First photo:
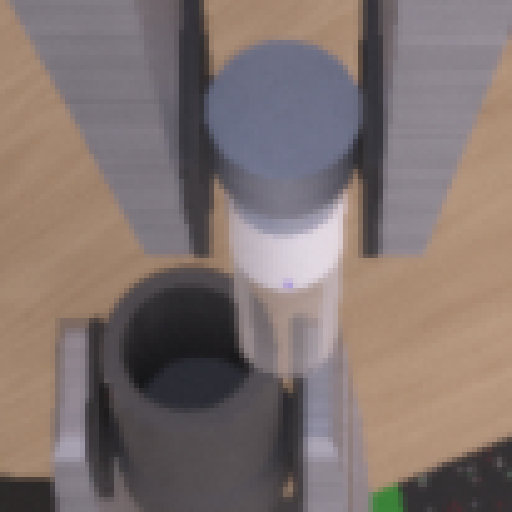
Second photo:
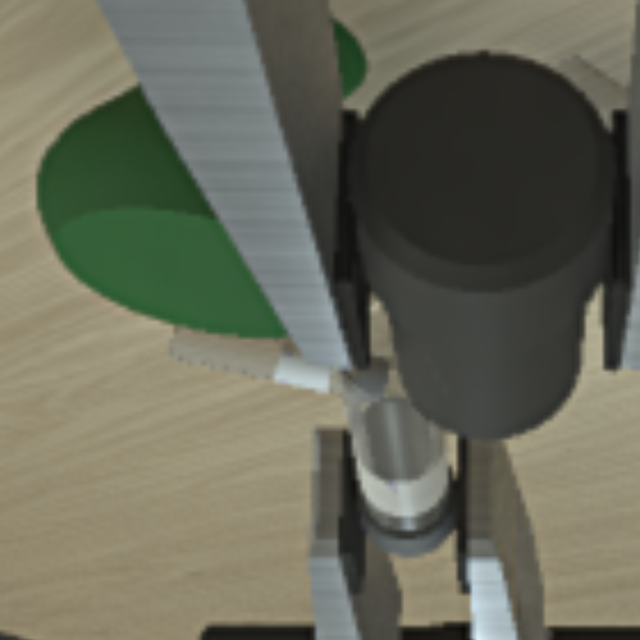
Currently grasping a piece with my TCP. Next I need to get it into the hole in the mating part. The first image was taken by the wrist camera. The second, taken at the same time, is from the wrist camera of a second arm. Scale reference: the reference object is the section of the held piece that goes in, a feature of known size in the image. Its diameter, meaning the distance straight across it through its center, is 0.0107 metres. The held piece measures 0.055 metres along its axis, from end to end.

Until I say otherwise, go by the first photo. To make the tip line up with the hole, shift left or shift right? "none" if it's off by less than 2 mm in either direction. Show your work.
Tip at [287, 332], hole at [188, 347]
Gap along the axis ≈ 2.2 mm
Pushed straight in, it lands at [287, 339]
Its miss has a component of 99.5 px right
Scale that way ≈ 9.31 px/mm
Offset = 99.5 / 9.31 = 10.7 mm
Answer: Left
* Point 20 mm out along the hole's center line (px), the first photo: [176, 281]
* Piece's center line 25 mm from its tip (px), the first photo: [286, 244]
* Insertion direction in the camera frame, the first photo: [-0.02, 0.33, 0.94]
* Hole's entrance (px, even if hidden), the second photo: [489, 353]
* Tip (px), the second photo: [386, 352]
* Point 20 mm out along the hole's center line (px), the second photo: [491, 420]
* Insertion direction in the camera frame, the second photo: [0.00, -0.32, -0.95]
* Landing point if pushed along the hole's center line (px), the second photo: [384, 344]
